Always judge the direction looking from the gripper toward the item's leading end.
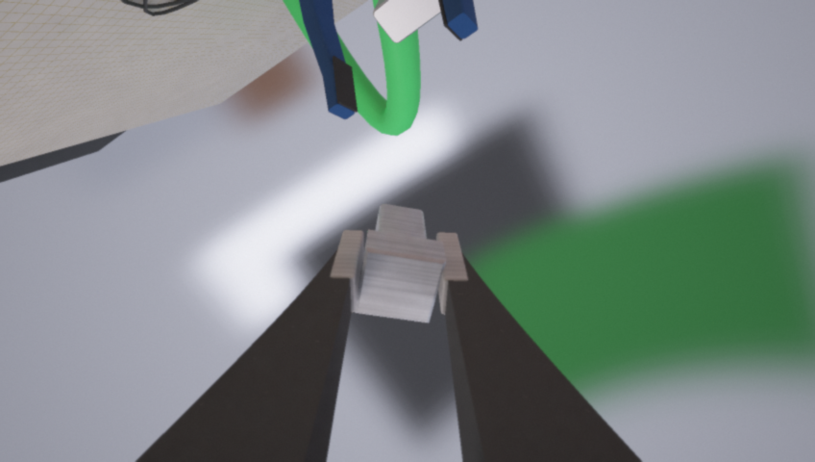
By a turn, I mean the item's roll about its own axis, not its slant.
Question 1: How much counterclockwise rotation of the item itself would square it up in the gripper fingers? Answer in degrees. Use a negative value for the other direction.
9.4
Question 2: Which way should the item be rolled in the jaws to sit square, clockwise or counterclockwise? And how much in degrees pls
Counterclockwise, 9.4°
